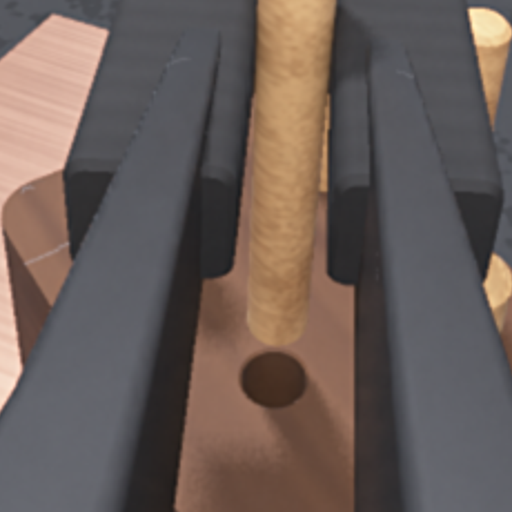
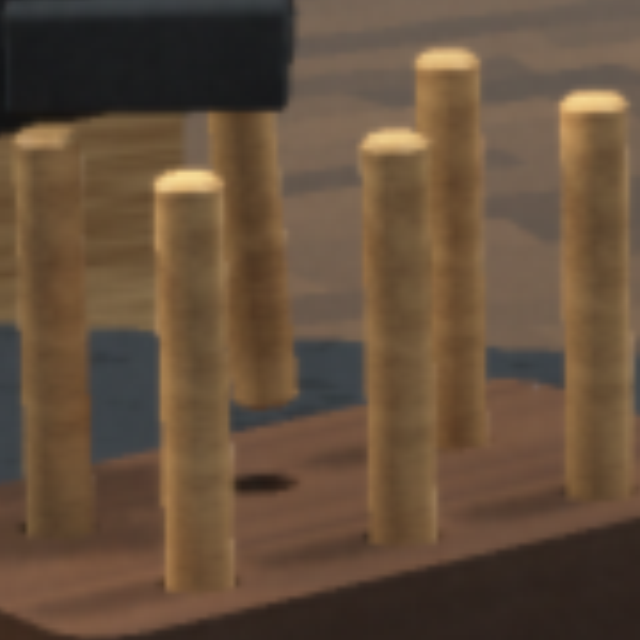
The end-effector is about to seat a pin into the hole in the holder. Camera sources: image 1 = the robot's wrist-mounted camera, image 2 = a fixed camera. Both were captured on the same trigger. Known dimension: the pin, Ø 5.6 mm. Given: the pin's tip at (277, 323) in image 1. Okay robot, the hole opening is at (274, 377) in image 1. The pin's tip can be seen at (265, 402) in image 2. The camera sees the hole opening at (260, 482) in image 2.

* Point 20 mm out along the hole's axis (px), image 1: (283, 227)
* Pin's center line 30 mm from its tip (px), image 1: (292, 77)
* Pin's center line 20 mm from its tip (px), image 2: (246, 174)
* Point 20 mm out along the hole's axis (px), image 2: (254, 254)
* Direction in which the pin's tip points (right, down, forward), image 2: [0.08, 0.96, 0.27]
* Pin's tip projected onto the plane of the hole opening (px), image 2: (267, 481)
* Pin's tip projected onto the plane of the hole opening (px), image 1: (274, 372)

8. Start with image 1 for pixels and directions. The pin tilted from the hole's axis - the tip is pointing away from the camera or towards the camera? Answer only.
Away

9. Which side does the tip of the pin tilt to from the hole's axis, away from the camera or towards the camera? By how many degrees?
Away, 3°

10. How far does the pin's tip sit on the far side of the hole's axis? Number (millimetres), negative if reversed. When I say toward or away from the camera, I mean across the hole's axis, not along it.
0.6

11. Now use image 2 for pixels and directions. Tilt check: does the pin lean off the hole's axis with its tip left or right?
Right
